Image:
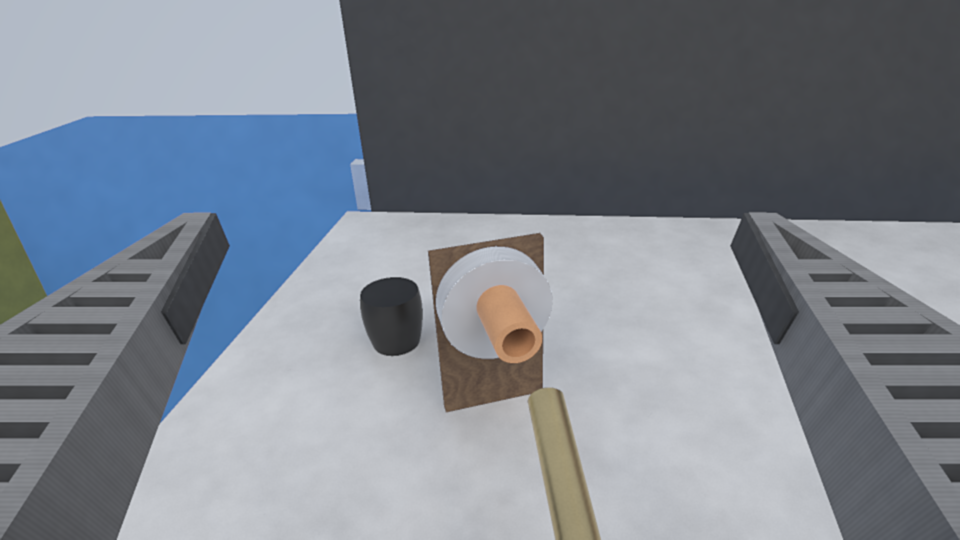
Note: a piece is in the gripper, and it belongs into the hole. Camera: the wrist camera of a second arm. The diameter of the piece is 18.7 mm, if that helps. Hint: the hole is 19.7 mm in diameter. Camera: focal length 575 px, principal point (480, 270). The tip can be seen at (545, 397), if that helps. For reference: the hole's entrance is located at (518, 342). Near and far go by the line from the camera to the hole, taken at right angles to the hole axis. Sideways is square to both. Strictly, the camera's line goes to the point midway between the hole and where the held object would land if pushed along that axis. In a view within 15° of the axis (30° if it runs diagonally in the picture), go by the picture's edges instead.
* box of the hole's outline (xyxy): [502, 328, 535, 357]
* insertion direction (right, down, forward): [-0.25, -0.46, 0.85]
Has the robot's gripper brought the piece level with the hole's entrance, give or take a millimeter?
no
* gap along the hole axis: 42 mm
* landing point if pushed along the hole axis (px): (520, 350)
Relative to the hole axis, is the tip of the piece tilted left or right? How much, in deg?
right, 13 deg
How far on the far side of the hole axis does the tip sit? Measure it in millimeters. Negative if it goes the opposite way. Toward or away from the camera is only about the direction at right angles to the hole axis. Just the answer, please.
+5
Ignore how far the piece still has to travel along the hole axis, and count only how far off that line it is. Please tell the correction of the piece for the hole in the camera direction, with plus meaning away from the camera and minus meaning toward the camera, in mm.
-5 mm
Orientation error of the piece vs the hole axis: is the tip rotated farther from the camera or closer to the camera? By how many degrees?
closer, 8 deg
